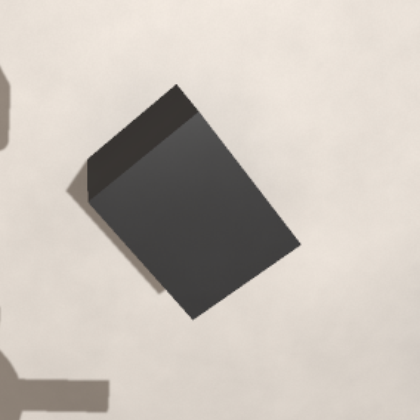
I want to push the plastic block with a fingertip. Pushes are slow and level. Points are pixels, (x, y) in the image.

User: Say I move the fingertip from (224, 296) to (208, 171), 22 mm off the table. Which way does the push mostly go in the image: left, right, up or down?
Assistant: up

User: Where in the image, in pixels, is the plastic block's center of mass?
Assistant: (184, 197)

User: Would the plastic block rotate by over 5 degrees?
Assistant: Yes.
